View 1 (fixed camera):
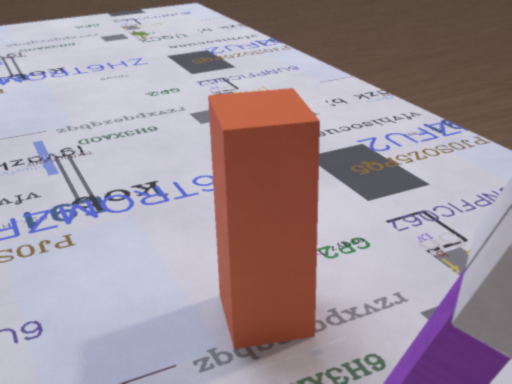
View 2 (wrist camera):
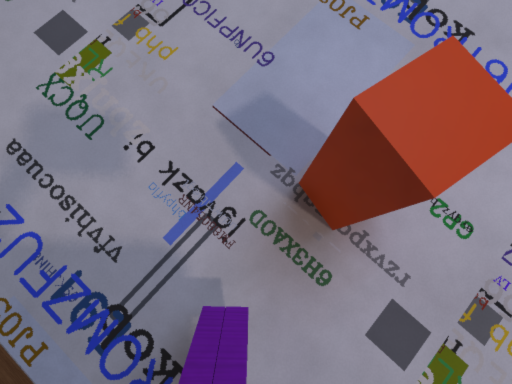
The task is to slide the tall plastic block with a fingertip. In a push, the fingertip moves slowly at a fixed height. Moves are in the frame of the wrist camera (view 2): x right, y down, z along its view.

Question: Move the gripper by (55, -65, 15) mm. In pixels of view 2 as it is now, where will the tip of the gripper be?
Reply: (347, 168)

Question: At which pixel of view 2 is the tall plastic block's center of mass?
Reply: (373, 164)

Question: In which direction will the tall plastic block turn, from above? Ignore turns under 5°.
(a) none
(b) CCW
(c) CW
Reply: c

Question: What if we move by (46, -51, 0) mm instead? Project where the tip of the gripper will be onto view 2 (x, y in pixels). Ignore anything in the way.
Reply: (338, 199)

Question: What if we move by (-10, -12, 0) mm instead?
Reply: (202, 295)

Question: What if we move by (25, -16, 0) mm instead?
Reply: (287, 284)

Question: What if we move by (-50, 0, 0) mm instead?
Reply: (103, 323)

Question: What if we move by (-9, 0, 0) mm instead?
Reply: (202, 323)
